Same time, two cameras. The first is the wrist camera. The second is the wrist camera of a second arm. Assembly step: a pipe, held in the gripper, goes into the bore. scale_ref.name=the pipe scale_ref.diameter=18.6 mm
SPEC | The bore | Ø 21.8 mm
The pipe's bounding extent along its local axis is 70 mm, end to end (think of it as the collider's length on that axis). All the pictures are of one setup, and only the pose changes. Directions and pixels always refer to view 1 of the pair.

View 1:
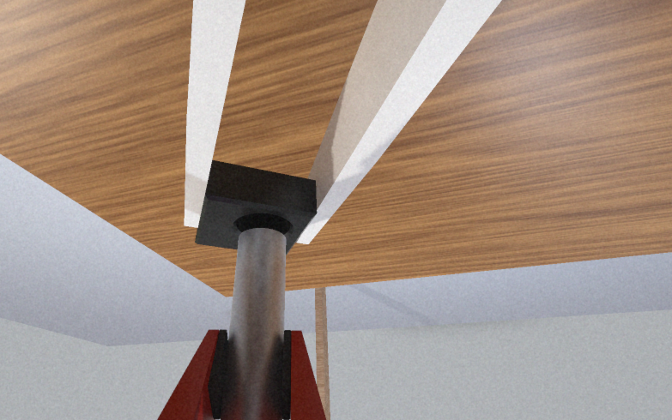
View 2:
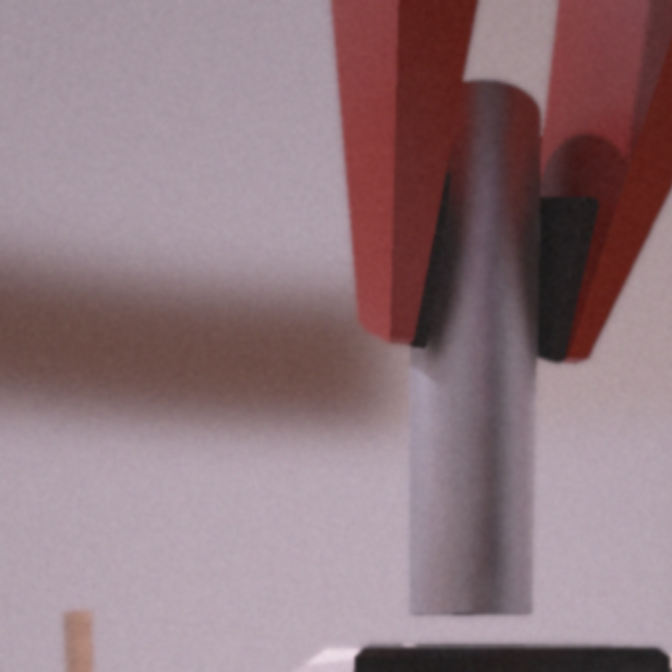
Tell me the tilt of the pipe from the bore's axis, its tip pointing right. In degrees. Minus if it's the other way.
0
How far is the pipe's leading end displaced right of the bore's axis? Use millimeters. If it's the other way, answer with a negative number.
0.0
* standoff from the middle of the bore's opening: 4.7 mm

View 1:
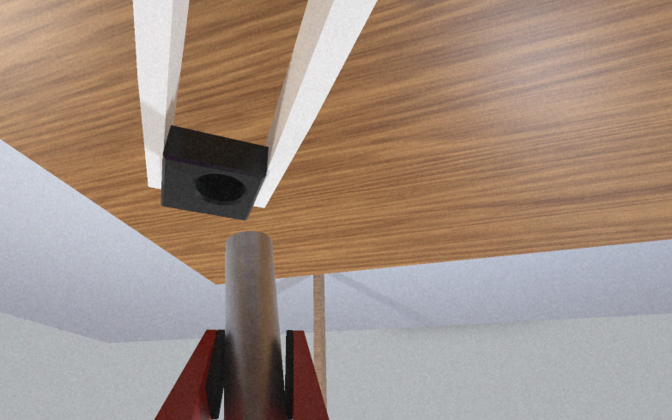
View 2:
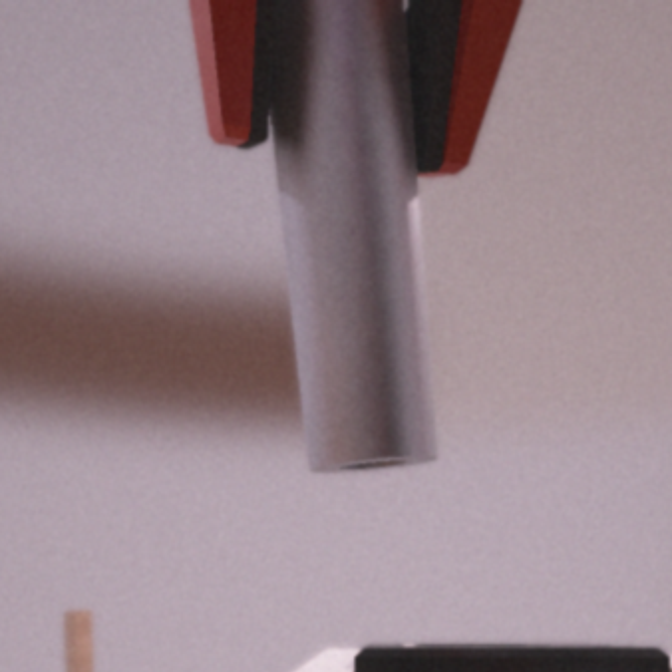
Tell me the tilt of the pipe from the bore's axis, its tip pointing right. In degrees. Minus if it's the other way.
-6
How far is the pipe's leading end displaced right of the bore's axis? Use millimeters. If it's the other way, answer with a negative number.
14.9
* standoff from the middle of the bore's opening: 25.7 mm

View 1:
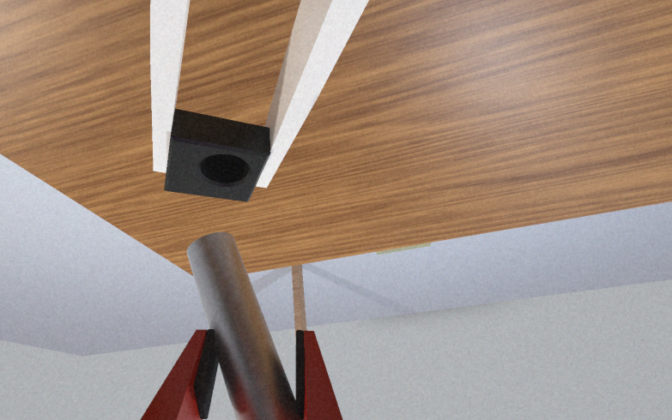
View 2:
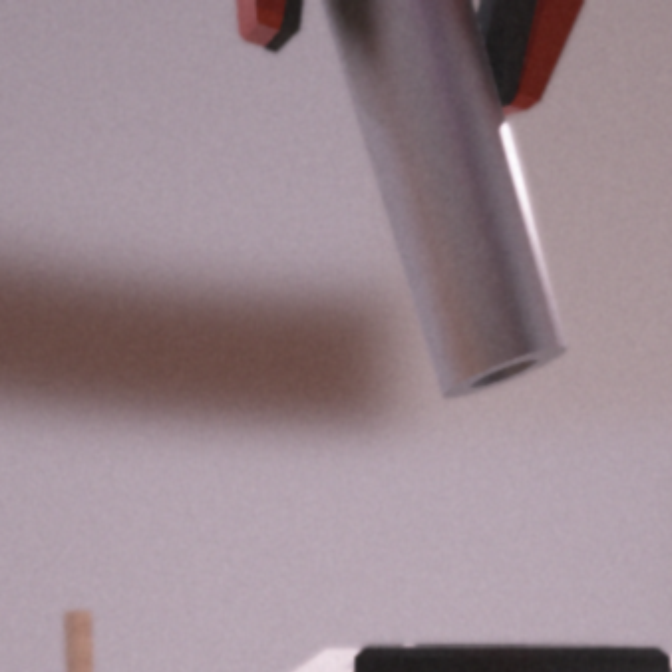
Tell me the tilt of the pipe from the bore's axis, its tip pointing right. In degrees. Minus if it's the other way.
-19
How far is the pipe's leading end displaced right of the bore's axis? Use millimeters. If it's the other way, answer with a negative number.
-3.8
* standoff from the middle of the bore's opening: 38.9 mm

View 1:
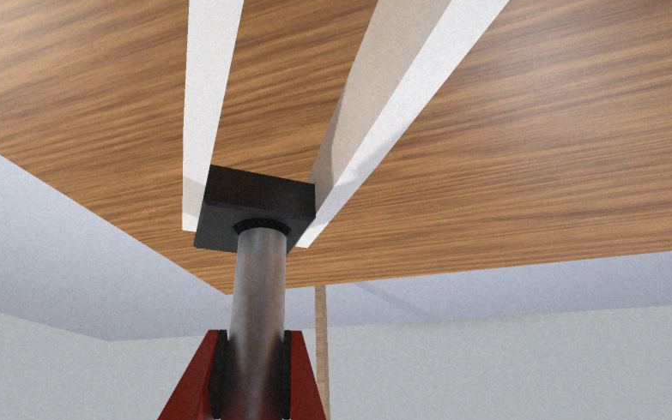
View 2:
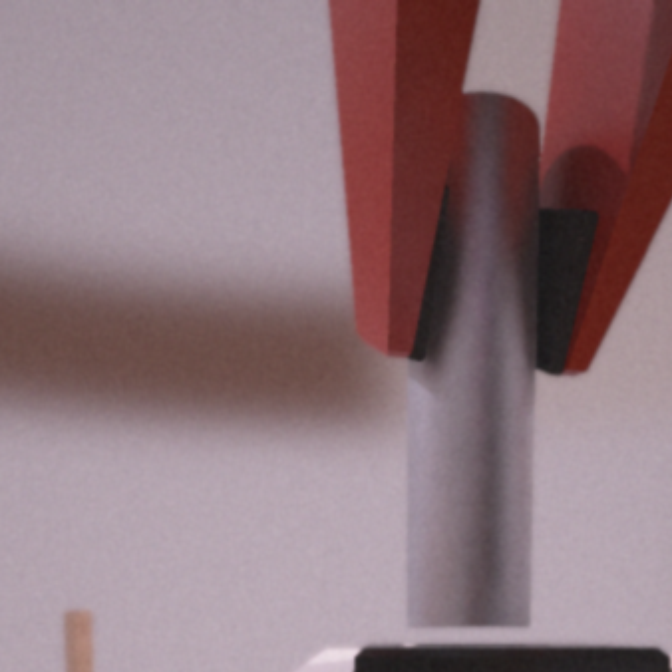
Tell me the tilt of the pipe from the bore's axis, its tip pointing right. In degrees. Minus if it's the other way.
0
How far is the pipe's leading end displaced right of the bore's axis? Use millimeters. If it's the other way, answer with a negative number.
0.5
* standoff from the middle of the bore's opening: 2.8 mm
